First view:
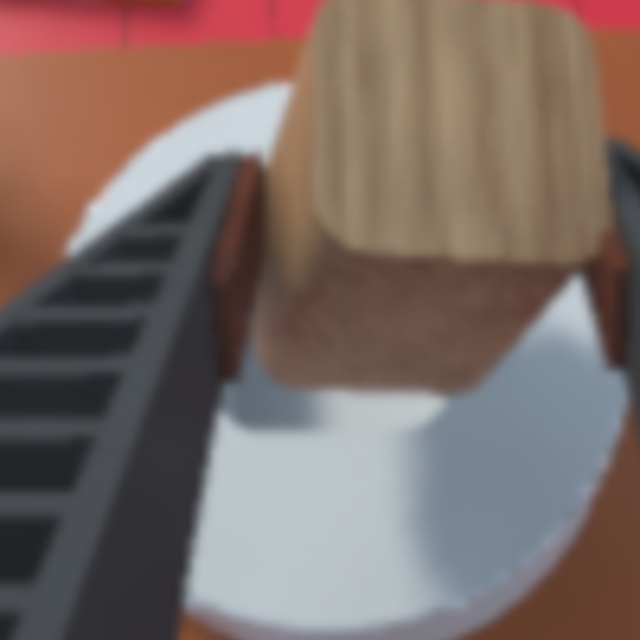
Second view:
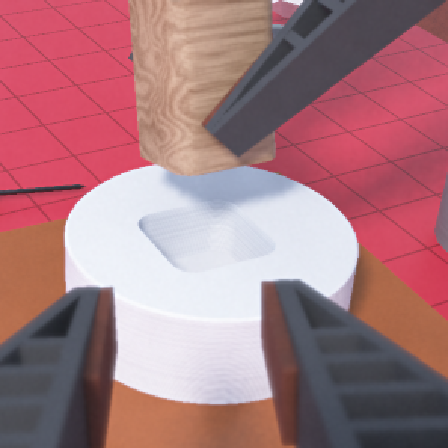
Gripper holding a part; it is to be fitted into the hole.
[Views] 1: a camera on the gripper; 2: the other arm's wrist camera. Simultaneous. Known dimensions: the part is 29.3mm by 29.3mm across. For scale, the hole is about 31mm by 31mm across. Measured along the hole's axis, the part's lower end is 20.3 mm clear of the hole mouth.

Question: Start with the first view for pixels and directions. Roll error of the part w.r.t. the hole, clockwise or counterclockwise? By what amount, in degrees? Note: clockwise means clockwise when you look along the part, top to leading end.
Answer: 0 degrees
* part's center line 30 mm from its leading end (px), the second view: x=201, y=40
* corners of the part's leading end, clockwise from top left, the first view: x=255, y=162, x=483, y=178, x=494, y=397, x=254, y=387
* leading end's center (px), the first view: x=373, y=278
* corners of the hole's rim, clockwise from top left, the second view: x=130, y=218, x=227, y=196, x=284, y=251, x=182, y=277
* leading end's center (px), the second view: x=206, y=155

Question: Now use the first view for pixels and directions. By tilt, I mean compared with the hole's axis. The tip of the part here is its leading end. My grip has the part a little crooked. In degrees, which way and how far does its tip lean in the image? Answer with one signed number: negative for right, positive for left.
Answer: 14°

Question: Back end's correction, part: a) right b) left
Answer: b
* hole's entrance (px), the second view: x=206, y=234

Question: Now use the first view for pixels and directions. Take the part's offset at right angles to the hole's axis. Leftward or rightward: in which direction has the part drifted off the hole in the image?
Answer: Rightward
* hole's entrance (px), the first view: x=331, y=320

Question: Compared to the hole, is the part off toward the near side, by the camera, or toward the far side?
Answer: Toward the near side, 3 mm.
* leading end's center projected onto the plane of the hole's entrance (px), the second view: x=202, y=221
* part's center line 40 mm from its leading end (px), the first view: x=455, y=130
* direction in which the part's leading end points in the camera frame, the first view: [-0.25, 0.38, 0.89]
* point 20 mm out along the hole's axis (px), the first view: x=320, y=264
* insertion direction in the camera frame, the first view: [0.00, 0.39, 0.92]
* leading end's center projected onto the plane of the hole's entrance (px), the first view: x=379, y=335

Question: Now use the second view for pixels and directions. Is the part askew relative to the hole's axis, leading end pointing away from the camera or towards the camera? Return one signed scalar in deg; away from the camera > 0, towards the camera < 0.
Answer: -12

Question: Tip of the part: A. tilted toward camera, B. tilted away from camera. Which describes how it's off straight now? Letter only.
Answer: A
